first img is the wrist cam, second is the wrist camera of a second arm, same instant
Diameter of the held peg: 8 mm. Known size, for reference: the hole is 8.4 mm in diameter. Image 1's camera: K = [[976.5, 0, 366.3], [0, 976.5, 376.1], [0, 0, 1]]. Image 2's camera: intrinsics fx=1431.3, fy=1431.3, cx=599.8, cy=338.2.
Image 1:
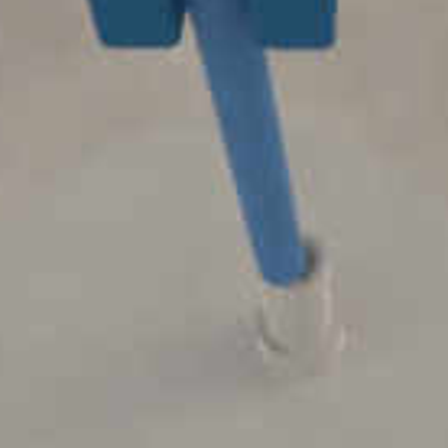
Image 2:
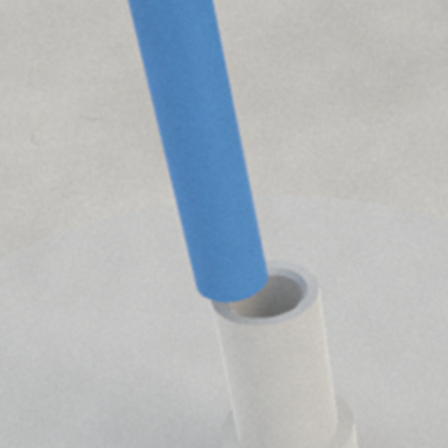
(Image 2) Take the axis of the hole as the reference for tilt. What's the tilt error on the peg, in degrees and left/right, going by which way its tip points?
2° right

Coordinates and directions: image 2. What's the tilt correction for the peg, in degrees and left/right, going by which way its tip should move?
2° left

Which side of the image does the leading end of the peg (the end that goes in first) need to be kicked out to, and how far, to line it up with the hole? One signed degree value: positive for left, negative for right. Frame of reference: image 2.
2°

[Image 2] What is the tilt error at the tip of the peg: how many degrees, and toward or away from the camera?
2° toward the camera

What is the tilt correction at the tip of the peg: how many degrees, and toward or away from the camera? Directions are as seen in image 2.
2° away from the camera

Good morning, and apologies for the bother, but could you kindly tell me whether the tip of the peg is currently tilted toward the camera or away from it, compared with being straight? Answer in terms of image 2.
Toward

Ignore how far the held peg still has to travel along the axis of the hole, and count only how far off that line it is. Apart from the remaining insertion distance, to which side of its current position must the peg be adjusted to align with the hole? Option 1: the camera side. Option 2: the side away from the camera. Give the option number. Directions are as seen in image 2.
2

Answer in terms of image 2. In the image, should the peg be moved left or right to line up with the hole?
Right

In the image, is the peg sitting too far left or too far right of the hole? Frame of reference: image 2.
Left

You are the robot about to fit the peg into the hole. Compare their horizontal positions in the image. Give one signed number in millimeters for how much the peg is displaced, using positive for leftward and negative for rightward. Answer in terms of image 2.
+3 mm
